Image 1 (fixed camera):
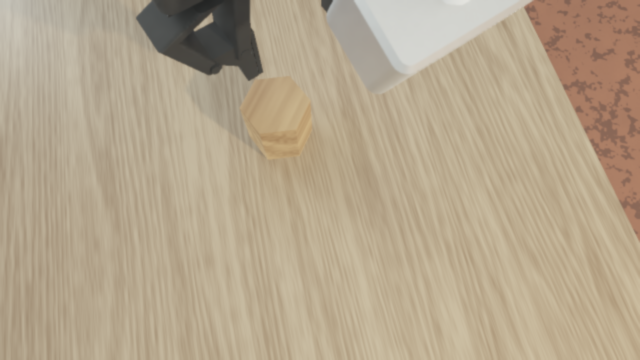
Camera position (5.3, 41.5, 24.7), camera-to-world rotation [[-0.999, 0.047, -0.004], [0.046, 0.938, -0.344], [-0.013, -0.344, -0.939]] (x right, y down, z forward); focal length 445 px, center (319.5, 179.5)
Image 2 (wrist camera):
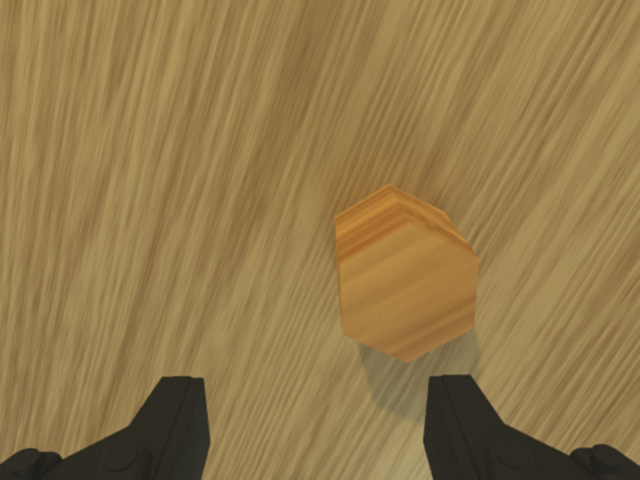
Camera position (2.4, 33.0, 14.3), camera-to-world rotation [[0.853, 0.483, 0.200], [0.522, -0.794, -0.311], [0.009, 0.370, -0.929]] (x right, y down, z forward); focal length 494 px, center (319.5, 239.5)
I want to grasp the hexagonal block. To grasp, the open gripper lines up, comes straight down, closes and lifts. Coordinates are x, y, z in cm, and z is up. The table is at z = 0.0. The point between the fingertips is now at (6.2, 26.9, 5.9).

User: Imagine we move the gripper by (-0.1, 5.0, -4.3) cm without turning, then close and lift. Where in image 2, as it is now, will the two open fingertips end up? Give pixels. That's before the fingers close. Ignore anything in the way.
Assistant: (323, 163) and (499, 162)

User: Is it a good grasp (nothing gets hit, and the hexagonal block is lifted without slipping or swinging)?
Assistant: No.
